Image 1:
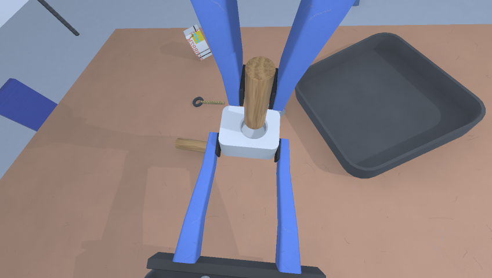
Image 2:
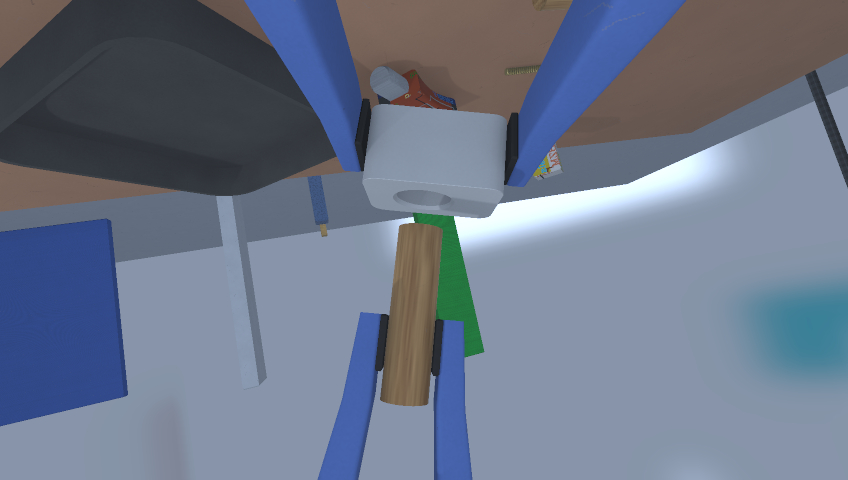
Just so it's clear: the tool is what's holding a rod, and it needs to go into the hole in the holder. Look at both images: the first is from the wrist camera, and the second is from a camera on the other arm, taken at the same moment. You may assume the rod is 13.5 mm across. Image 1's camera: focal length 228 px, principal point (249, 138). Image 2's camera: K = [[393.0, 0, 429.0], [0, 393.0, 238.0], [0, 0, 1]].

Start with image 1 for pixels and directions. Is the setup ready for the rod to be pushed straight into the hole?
Yes. It's lined up and straight, so slide it straight in.
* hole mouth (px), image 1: (253, 126)
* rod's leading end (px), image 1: (254, 119)
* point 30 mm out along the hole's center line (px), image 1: (256, 102)
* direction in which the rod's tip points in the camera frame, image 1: [-0.03, 0.39, 0.92]
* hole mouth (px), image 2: (423, 200)
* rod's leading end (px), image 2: (420, 229)
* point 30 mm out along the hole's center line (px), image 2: (414, 297)
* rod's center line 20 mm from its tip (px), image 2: (414, 294)
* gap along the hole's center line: 9.2 mm
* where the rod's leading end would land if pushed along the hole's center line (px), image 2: (423, 200)
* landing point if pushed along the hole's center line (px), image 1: (253, 126)
